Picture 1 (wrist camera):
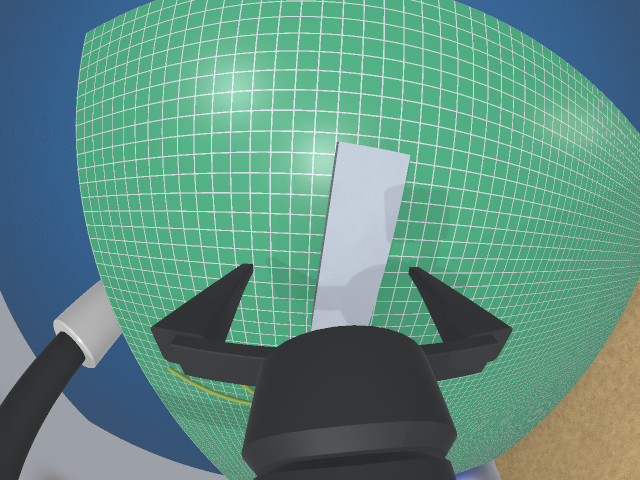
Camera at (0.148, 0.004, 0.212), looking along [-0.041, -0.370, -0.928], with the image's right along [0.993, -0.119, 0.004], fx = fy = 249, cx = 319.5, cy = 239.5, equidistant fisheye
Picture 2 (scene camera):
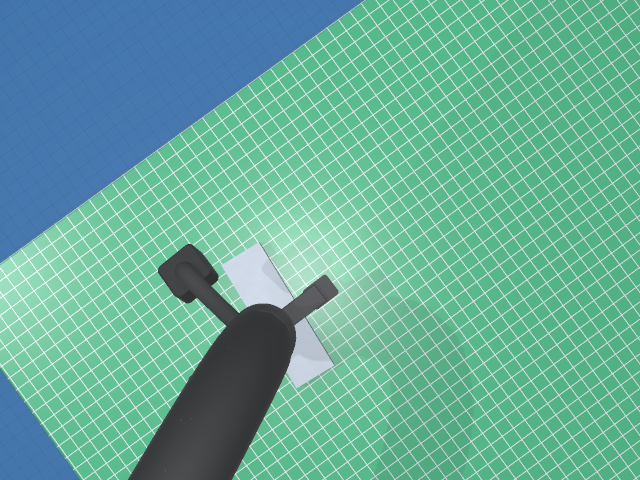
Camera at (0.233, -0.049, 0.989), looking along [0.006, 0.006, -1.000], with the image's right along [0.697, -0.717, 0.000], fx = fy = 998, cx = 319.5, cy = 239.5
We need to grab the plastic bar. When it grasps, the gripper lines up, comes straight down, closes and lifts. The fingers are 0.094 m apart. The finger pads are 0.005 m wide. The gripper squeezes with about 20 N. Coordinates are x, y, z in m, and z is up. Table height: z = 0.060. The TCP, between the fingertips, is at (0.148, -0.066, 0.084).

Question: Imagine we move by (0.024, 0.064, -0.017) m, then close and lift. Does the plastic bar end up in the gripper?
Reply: Yes

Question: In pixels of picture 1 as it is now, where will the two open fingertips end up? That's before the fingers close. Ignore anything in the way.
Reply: (278, 149) and (434, 159)

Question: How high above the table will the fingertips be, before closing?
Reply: 0.008 m

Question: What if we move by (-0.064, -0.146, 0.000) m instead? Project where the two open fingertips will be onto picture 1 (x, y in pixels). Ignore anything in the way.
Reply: (232, 399) and (328, 406)
